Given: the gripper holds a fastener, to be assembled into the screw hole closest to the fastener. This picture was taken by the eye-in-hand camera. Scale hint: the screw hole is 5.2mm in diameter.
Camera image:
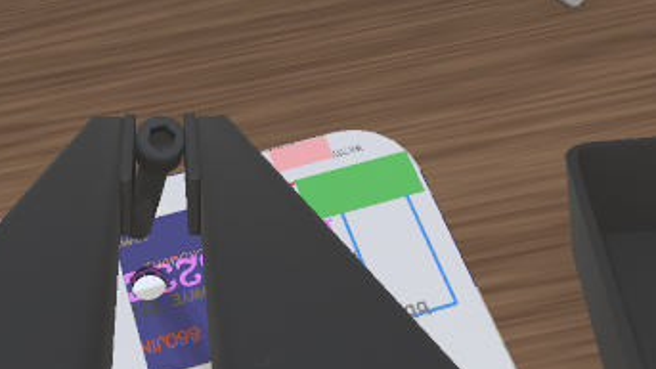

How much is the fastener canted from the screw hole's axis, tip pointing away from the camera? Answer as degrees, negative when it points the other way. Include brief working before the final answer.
Tip at (137, 227)
30 mm back along its center line: (161, 140)
If it were straight, that would be at (121, 115)
The difference has a component of 28.1 px nearer to the camera
At about 7.02 px/mm, that's 28.1 / 7.02 = 4.0 mm
Its back end leans asin(4.0 / 30) = 8° that way, so its tip points further from the camera
Answer: 8
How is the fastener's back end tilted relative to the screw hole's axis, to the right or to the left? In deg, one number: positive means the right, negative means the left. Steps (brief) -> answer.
Tip at (137, 227)
30 mm back along its center line: (161, 140)
If it were straight, that would be at (121, 115)
The difference has a component of 35.6 px to the right
At about 8.24 px/mm, that's 35.6 / 8.24 = 4.3 mm
Its back end leans asin(4.3 / 30) = 8° that way, so its tip points to the left
Answer: 8
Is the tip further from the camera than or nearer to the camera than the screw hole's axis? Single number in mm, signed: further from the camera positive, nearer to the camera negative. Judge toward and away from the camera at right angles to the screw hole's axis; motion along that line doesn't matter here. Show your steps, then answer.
Tip at (137, 227), screw hole at (148, 282)
Gap along the axis ≈ 6.9 mm
Pushed straight in, it lands at (141, 248)
Its miss has a component of 35.2 px further from the camera
Scale that way ≈ 6.28 px/mm
Offset = 35.2 / 6.28 = 5.6 mm
Answer: 5.6
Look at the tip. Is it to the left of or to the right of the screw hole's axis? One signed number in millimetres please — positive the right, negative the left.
-0.3
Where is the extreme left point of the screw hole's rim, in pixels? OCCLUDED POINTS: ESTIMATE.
(130, 285)
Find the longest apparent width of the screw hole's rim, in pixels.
36
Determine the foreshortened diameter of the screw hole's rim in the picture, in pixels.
33
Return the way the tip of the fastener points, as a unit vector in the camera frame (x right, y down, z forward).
[-0.11, 0.51, 0.85]
